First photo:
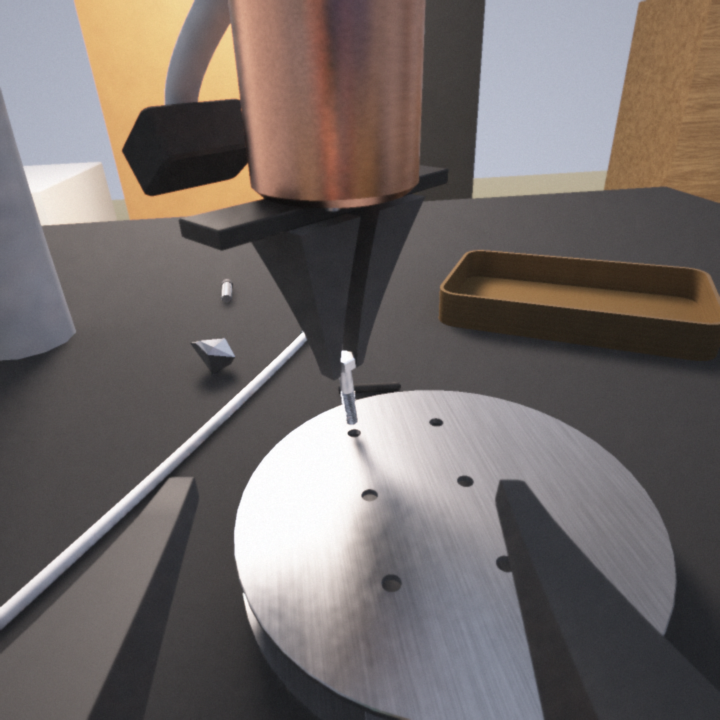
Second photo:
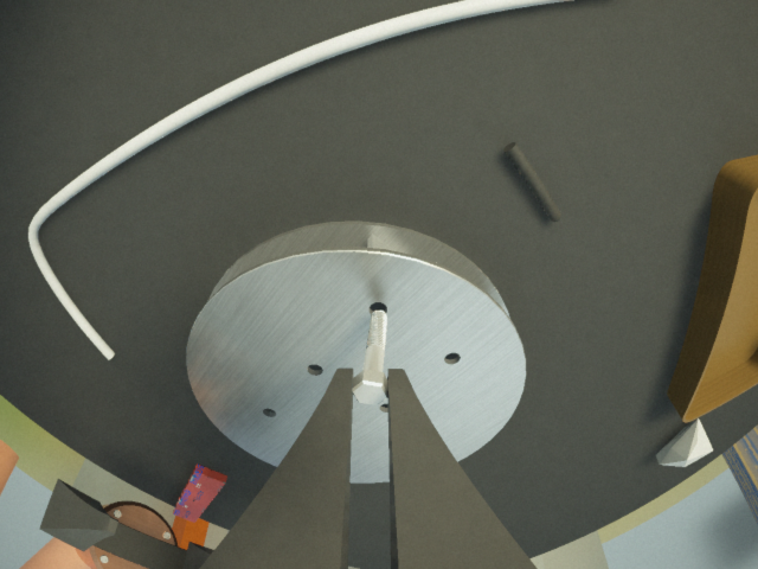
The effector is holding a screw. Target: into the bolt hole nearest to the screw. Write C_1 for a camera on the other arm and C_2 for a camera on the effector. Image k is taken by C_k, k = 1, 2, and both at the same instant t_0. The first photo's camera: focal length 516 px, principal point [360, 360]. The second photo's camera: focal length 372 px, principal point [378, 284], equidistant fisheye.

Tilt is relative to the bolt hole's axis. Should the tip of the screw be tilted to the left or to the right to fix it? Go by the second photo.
The tip should be tilted to the left.
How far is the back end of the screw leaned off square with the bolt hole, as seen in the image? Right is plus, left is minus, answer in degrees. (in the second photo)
-5°
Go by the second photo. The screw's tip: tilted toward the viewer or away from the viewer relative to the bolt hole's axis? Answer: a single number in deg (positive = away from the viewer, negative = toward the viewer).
+1
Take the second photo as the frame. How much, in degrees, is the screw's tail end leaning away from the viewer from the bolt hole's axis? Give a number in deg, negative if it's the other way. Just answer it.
-1
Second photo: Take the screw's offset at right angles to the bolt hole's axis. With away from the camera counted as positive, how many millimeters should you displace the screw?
1.2 mm
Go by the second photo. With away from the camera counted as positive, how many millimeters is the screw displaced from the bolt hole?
-1.2 mm
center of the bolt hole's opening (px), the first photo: [354, 433]
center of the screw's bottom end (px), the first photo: [351, 421]
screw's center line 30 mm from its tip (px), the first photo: [344, 368]
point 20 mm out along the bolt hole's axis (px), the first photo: [352, 397]
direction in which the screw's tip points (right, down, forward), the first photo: [0.10, 0.84, 0.53]
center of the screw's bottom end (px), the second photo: [379, 316]
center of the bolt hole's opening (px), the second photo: [378, 309]
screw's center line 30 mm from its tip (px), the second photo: [371, 379]
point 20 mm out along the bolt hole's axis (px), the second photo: [378, 347]
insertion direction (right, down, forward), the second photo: [-0.01, -0.54, 0.84]
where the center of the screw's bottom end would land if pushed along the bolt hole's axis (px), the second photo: [379, 307]
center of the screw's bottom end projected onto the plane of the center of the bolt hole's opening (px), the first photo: [352, 431]
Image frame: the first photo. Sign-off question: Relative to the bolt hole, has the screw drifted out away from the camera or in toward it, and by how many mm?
Out away from the camera, 1.1 mm
